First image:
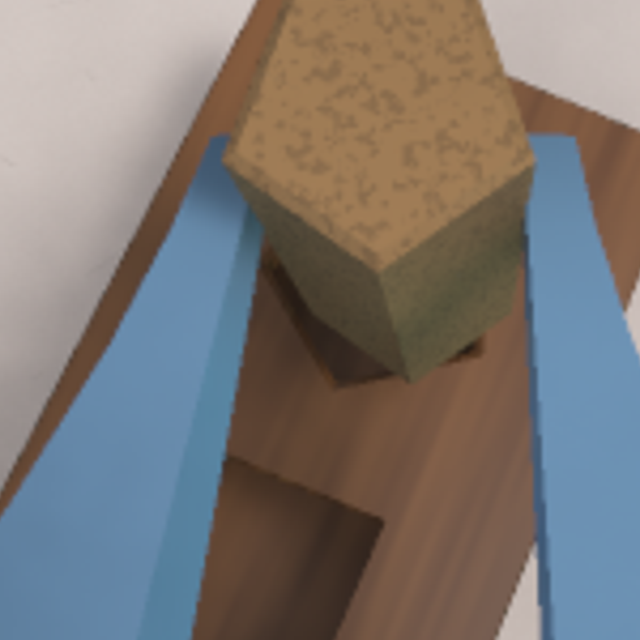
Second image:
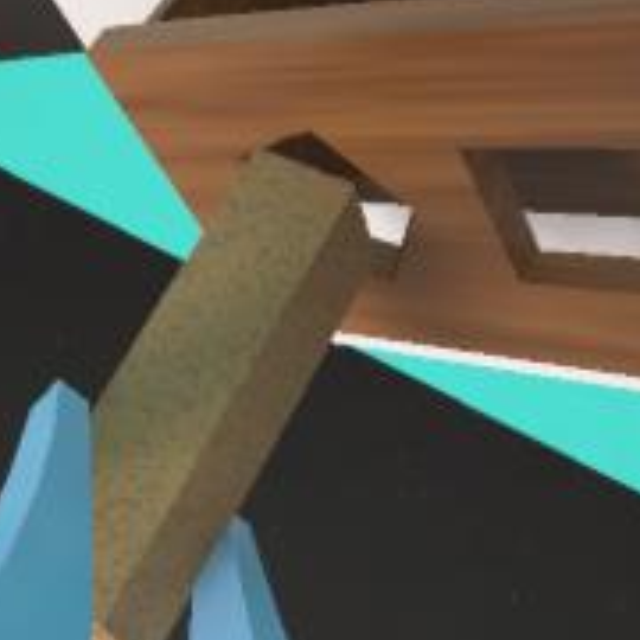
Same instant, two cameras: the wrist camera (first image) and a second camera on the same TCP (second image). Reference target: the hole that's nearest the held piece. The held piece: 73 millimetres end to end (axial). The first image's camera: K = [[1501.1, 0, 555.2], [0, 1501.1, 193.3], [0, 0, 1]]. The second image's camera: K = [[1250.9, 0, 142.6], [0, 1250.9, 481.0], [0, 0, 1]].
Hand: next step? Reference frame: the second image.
Swing the held piece's back end 4° left, pivoting on its tip. Twist it 23° clockwise, as seen from its back end. Shift the held piece 2.6 mm right and 3.1 mm away from the camera. Then push it straight in.
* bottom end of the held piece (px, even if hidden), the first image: [413, 283]
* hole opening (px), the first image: [385, 273]
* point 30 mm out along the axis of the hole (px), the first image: [386, 204]
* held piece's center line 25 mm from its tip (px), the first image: [404, 239]
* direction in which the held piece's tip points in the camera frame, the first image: [-0.06, 0.25, 0.97]
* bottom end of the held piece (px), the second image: [305, 206]
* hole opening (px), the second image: [326, 208]
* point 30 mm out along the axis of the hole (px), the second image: [219, 360]
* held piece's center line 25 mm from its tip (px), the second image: [227, 339]
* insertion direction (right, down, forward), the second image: [0.55, -0.79, 0.29]
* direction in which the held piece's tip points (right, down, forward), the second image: [0.48, -0.82, 0.32]
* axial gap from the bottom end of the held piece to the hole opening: 3.5 mm
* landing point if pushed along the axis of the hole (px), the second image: [318, 188]
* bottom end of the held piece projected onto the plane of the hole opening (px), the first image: [412, 289]
